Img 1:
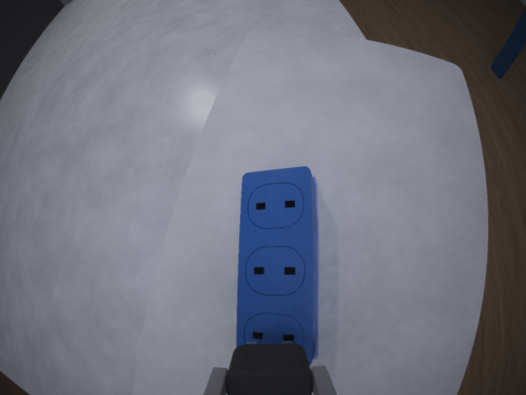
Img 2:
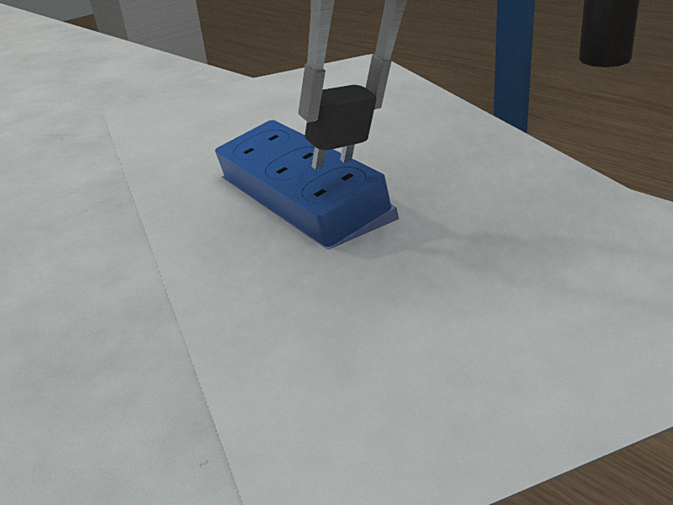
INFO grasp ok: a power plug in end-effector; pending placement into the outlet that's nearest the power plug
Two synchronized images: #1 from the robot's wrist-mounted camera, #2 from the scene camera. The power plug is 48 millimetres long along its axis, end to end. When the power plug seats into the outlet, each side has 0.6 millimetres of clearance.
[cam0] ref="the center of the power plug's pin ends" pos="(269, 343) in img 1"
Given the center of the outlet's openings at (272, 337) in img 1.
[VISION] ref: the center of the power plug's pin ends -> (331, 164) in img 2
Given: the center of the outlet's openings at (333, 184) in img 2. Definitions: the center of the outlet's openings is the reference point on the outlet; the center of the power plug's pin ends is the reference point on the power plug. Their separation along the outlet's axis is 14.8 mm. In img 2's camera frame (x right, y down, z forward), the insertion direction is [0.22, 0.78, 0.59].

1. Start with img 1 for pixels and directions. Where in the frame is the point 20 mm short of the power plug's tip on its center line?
(269, 360)
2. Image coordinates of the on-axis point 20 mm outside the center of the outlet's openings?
(263, 344)
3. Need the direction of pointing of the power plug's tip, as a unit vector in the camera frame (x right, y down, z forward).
[0.02, 0.08, 1.00]
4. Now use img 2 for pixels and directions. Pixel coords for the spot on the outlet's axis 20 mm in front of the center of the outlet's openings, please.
(326, 158)
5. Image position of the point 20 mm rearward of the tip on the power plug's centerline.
(336, 136)
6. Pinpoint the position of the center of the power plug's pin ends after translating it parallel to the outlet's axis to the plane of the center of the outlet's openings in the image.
(337, 183)
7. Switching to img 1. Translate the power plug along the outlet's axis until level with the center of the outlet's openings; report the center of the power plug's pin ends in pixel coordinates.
(275, 338)
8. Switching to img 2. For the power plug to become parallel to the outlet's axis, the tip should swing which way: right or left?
Right
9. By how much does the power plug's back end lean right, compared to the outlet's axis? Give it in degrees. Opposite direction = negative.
22
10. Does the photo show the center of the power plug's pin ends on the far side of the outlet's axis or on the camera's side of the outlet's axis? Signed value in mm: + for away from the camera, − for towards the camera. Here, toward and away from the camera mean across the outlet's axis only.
0.0
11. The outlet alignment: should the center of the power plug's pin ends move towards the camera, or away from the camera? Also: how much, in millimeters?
0.0 mm
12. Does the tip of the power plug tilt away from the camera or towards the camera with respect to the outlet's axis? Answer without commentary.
Away
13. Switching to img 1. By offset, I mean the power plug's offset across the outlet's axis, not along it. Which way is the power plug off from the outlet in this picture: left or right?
right
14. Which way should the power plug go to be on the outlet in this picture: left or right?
left
